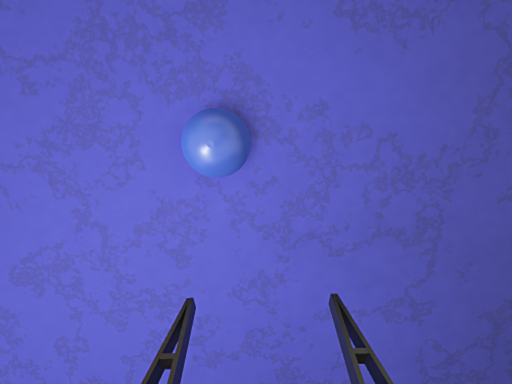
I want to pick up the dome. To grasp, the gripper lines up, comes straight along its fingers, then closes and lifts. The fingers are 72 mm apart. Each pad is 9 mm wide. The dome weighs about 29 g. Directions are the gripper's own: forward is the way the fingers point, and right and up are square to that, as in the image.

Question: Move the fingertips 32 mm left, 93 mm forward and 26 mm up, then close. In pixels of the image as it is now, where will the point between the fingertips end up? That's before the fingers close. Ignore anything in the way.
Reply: (218, 177)

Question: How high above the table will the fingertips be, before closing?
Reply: 11 mm

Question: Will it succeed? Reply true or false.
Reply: false

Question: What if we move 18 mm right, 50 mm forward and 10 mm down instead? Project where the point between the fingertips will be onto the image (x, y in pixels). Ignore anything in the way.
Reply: (284, 245)

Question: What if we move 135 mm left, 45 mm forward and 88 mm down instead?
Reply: (112, 317)
